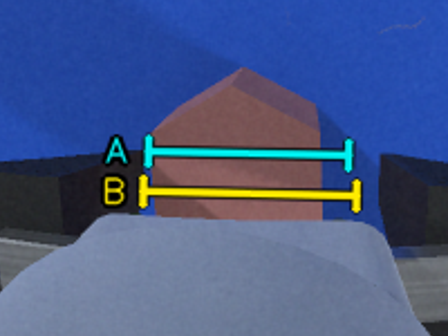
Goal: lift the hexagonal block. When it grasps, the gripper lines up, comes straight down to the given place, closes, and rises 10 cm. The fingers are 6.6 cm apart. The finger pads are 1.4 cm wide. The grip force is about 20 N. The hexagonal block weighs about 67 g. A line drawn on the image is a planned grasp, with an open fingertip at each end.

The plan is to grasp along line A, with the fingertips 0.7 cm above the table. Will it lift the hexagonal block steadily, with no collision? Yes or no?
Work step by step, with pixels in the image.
Open fingertips: (148, 151) and (348, 155)
Way in: clear.
The fingers overlap it by 3.3 cm from their tips.
Width at the pads: 4.6 cm
Once gripped, the pads press on it head-on.
Weight: about 67 g
Center of mass: (242, 161), 0.1 cm horizontally from the middle of where it's gripped
The pads can hold that.
Answer: Yes
